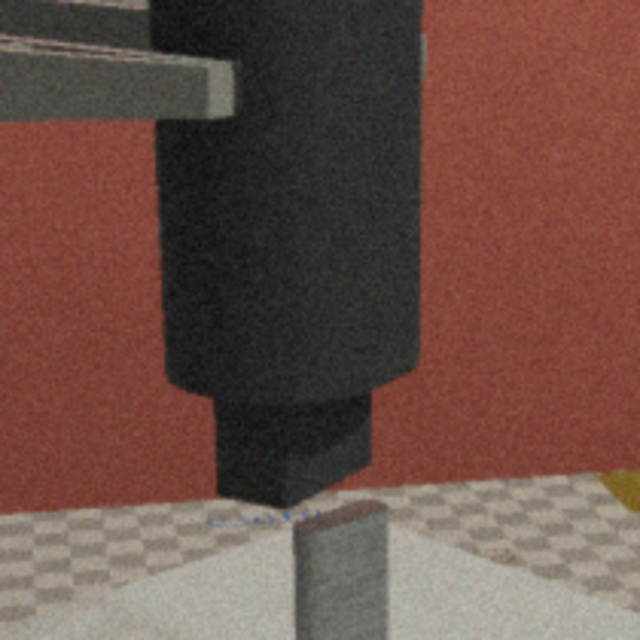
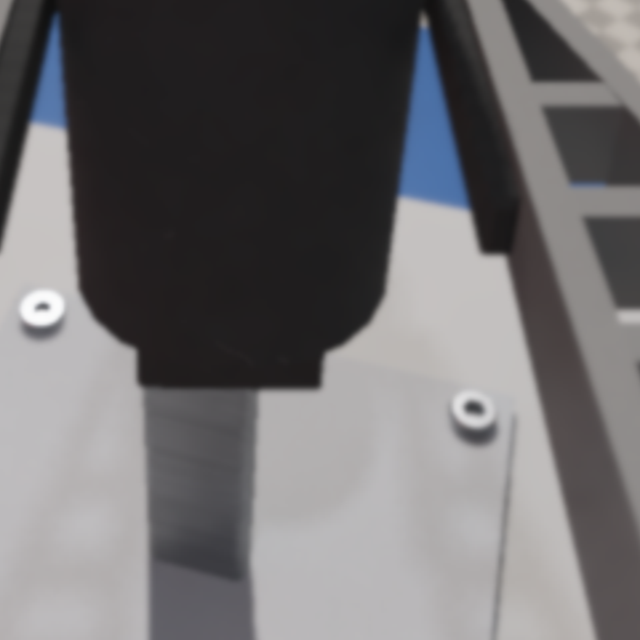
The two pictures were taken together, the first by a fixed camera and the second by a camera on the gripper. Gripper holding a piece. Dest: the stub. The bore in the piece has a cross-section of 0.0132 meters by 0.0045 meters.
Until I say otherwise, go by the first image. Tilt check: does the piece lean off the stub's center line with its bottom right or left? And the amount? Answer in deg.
0.0°

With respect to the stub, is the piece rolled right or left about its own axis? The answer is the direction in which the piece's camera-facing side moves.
right

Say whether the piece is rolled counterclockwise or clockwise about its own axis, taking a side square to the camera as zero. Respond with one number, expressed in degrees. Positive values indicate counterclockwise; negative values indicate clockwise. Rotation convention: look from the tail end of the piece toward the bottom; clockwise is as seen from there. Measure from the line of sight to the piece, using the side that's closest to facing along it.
-33.3

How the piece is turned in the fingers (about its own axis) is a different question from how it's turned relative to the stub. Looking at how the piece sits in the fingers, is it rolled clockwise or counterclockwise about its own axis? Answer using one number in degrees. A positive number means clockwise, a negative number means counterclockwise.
0.0

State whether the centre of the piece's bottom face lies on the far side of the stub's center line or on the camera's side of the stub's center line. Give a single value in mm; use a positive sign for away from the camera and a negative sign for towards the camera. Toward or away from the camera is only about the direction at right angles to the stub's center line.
-0.4
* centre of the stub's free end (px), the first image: [341, 515]
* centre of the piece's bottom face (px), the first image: [296, 480]
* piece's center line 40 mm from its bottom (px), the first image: [289, 120]
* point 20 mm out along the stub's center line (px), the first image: [339, 345]
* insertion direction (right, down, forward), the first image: [0.03, 0.93, 0.37]
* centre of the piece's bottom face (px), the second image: [229, 352]
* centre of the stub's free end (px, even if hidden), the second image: [200, 348]
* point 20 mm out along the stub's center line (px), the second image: [201, 211]
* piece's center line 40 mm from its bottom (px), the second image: [238, 32]
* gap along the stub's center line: 4.4 mm
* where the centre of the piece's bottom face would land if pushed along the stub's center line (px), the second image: [229, 380]
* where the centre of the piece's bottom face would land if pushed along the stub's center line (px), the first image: [296, 517]
